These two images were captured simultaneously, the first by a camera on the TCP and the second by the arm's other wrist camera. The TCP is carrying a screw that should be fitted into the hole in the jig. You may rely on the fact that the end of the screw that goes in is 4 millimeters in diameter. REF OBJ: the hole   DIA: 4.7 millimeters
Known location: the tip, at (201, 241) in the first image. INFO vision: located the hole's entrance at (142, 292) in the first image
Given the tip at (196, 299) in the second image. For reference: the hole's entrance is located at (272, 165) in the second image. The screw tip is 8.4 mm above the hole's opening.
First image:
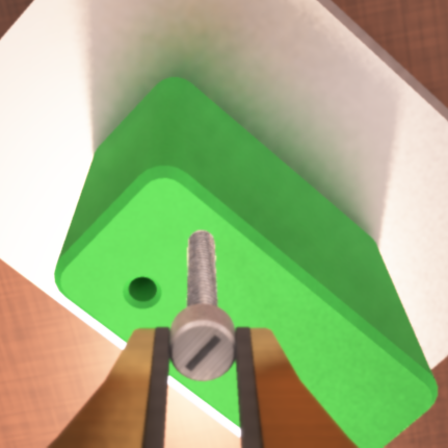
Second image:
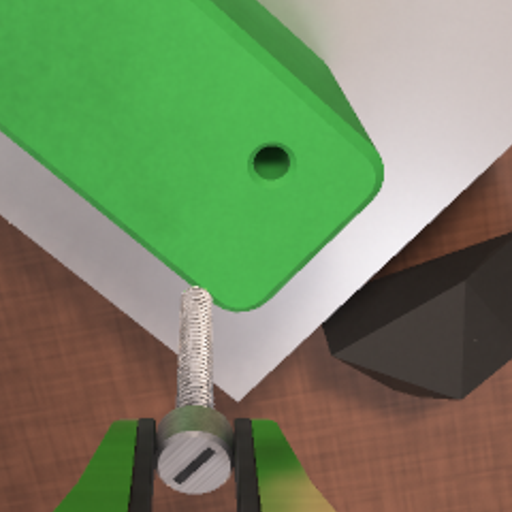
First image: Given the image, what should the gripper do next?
Swing the screw's tail end 5 degrees away from the camera, pivoting on its tip. Move the screw 8.6 mm left and 15.0 mm away from the camera. Then push it straight in.
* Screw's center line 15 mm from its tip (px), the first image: (202, 295)
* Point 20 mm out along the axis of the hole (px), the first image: (130, 379)
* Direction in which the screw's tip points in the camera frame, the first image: [-0.01, -0.20, 0.98]
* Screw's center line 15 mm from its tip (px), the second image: (195, 380)
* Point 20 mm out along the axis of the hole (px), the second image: (288, 234)
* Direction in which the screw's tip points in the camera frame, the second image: [0.01, -0.35, 0.94]
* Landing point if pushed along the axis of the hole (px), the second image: (196, 266)
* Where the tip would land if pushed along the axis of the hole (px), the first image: (201, 213)
